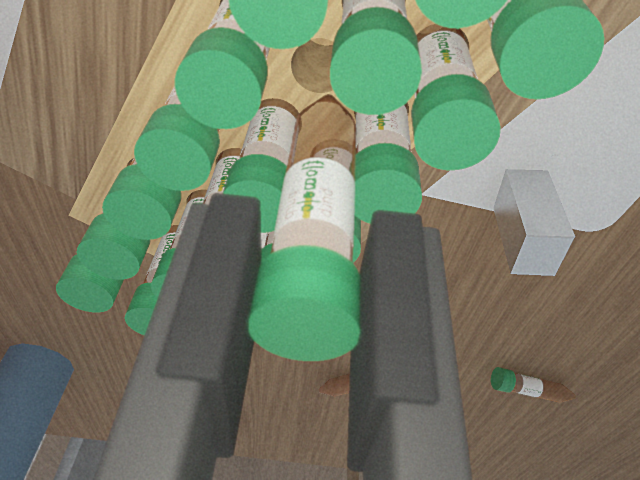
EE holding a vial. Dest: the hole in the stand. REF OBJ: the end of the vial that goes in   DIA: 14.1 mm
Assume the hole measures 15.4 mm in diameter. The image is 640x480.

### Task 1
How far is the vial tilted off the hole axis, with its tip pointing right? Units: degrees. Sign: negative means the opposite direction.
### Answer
0

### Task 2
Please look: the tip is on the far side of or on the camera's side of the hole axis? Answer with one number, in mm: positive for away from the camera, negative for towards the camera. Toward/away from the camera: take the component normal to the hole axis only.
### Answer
1.0

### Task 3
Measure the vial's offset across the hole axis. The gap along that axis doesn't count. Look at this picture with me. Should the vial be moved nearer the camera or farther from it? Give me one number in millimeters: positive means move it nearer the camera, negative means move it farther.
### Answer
+1.0 mm
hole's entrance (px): (319, 66)
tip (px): (328, 100)
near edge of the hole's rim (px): (323, 38)
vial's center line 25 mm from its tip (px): (321, 162)
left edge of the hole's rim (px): (291, 62)
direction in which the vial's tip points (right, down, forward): [0.07, -0.72, 0.69]
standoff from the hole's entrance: 14.8 mm
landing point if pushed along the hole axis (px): (331, 71)
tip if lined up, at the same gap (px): (315, 95)
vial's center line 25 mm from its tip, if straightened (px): (321, 162)
